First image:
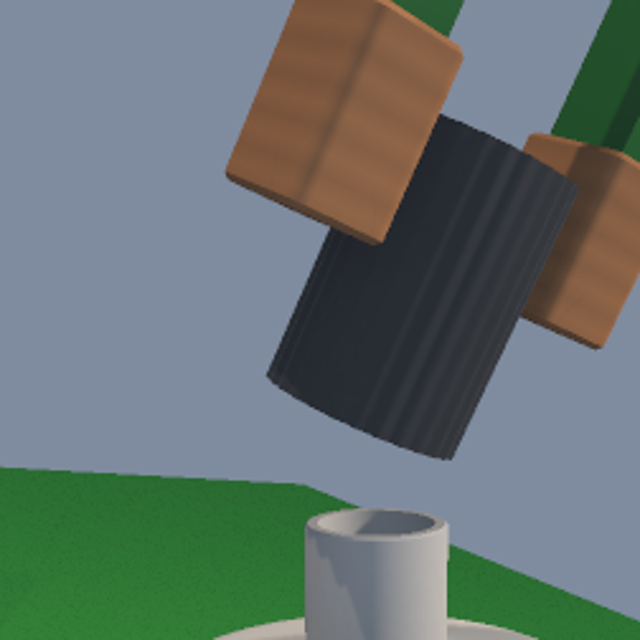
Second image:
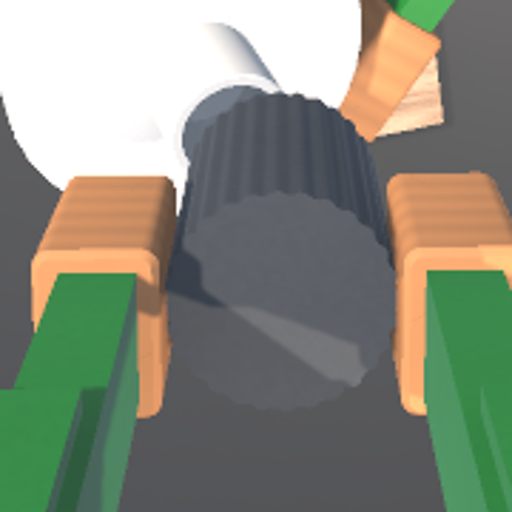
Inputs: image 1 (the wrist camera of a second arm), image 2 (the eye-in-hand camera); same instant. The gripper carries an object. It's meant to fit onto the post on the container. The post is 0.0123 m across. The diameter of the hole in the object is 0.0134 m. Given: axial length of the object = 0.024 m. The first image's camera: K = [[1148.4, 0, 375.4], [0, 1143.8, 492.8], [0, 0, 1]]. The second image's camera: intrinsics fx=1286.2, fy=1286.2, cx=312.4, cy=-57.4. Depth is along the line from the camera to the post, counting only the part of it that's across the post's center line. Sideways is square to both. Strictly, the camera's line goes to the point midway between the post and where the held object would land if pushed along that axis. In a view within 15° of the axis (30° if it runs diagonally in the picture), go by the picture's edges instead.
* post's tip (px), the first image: (376, 522)
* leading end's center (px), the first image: (360, 416)
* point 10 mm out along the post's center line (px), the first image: (376, 405)
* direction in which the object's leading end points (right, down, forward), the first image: [-0.41, 0.89, 0.18]
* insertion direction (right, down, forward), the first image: [0.00, 0.98, 0.19]
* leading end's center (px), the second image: (281, 182)
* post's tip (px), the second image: (232, 131)
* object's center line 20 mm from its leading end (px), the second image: (281, 280)
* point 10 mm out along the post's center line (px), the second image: (267, 189)
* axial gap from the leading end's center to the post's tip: 9.3 mm
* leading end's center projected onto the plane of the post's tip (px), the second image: (249, 129)
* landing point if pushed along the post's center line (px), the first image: (360, 524)
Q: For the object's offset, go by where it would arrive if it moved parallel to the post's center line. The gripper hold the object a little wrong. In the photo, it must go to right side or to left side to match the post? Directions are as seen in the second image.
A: Left side
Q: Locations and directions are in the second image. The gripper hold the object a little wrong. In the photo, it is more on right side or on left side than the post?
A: Right side
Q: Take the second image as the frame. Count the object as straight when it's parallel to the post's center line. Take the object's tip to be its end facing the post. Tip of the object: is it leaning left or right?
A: Right.
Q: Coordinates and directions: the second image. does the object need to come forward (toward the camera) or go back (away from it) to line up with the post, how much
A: forward, 0.8 mm
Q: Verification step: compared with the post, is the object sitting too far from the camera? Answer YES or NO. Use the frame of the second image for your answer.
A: YES
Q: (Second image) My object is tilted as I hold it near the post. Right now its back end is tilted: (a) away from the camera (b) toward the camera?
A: b
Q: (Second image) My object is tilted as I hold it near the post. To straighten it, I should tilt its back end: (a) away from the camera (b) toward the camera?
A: a
